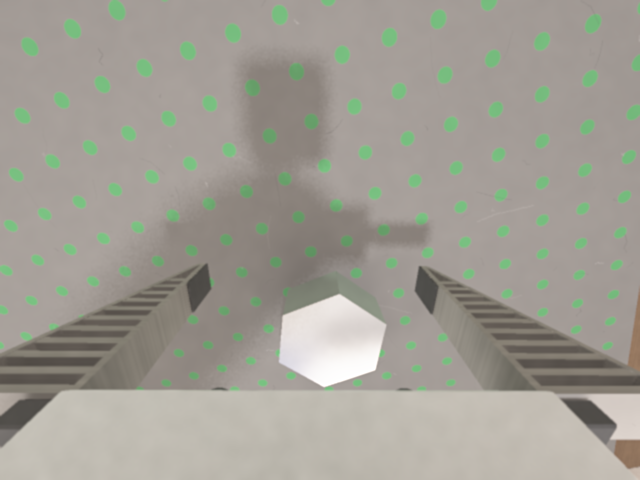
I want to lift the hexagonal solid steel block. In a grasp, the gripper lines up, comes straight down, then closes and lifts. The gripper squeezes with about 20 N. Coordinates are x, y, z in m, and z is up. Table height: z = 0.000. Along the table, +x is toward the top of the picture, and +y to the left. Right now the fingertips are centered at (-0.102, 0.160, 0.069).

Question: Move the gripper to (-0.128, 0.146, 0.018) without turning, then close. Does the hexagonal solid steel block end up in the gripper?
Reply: No

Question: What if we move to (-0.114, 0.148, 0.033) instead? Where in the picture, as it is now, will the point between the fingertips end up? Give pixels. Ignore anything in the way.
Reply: (334, 266)

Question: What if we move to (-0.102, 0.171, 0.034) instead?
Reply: (296, 249)

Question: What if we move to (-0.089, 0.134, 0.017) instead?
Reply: (355, 221)

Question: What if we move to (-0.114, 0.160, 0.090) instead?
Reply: (313, 330)
